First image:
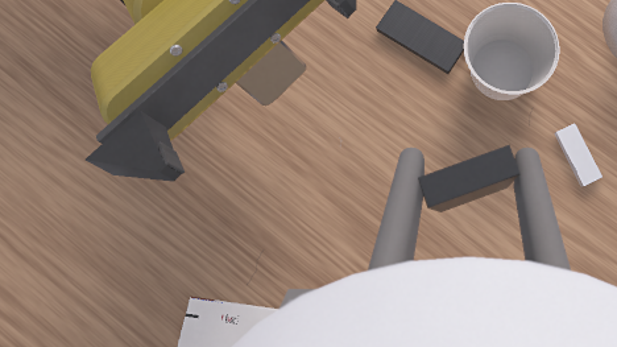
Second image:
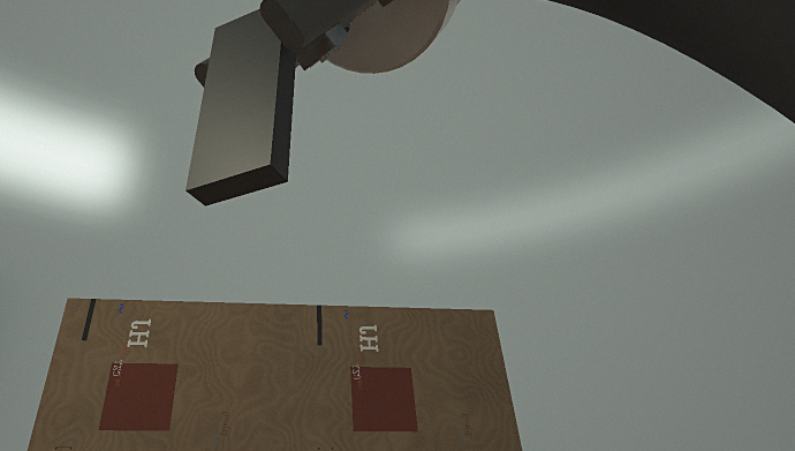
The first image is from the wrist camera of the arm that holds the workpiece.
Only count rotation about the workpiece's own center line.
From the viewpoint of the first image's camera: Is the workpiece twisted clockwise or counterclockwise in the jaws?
Counterclockwise
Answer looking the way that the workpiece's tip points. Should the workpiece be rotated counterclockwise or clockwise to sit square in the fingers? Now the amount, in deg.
Clockwise, 20°
